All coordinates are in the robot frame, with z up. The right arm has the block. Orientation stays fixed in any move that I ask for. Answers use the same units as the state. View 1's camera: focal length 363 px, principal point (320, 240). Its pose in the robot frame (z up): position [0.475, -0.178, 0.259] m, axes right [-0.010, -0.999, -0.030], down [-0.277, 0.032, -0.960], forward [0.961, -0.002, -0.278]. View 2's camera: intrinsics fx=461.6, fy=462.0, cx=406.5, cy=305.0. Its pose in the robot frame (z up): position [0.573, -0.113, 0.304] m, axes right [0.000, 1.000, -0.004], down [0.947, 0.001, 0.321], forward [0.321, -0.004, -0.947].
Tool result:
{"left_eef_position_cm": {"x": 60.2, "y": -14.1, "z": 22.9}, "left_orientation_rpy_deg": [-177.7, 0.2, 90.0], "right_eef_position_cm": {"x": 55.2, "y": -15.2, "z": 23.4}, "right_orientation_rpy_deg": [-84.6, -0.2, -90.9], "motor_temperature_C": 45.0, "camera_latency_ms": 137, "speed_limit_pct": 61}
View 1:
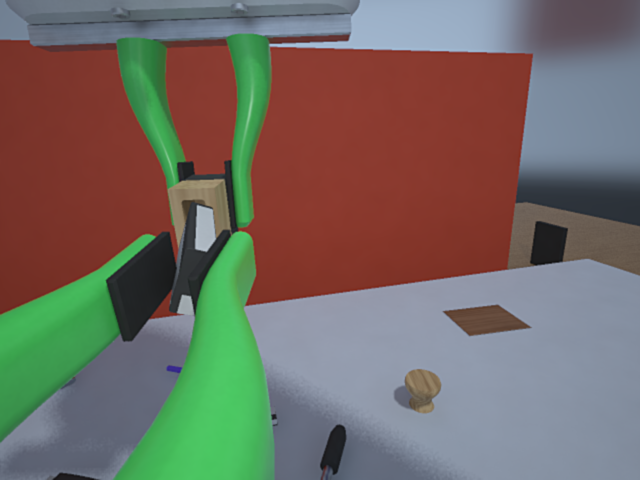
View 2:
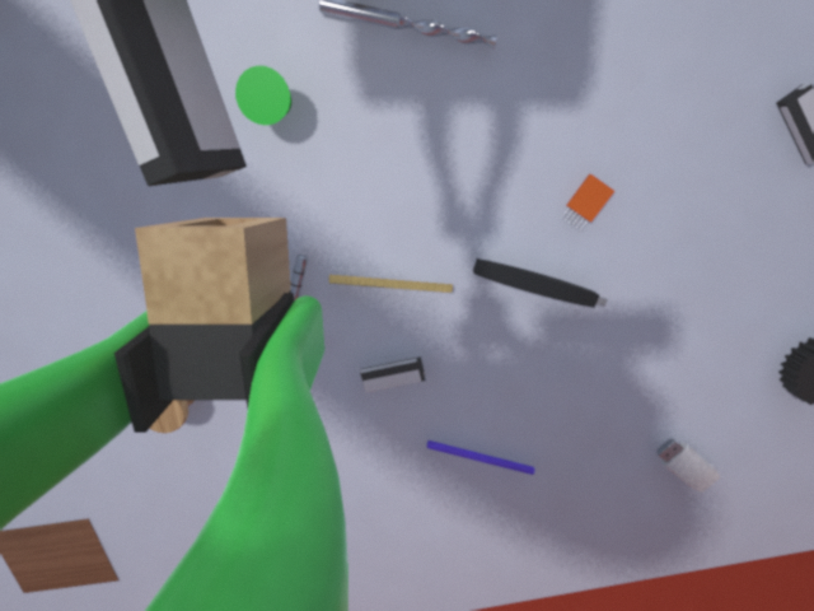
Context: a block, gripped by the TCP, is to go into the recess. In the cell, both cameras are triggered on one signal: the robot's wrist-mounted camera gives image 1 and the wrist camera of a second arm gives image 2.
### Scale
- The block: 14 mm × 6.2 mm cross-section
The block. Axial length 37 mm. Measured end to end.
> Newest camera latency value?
137 ms
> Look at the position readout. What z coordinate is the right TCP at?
23.4 cm
